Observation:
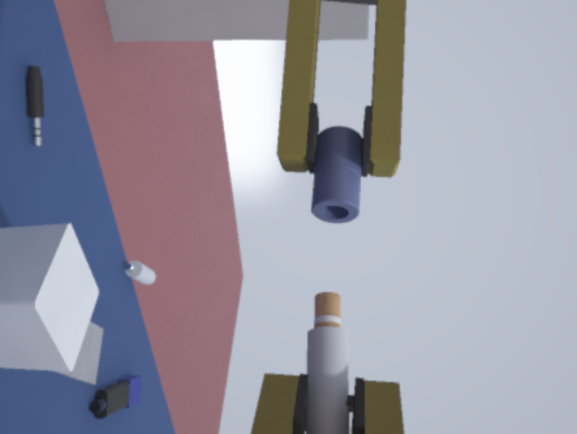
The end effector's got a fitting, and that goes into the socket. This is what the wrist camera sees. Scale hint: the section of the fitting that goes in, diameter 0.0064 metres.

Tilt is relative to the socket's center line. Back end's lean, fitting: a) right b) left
a
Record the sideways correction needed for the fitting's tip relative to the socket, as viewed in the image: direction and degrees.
Right, 4°
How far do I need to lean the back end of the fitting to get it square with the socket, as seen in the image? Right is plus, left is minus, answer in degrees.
-4°
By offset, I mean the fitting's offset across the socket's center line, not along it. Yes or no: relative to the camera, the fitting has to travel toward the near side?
Yes
